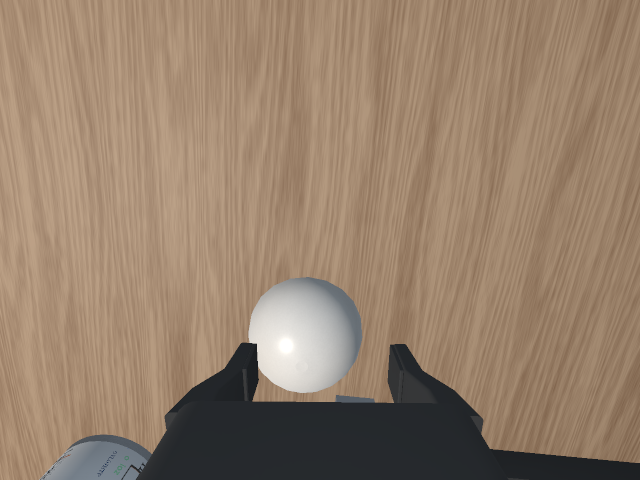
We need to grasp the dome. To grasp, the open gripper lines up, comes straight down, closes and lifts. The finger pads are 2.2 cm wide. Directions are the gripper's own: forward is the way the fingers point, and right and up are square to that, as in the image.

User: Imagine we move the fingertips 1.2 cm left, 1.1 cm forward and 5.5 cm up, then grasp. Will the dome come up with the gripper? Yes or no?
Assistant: No

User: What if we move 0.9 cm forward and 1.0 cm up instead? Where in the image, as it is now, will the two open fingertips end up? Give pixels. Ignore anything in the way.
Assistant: (260, 335) and (386, 336)

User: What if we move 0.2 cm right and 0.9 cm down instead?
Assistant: (262, 376) and (390, 377)
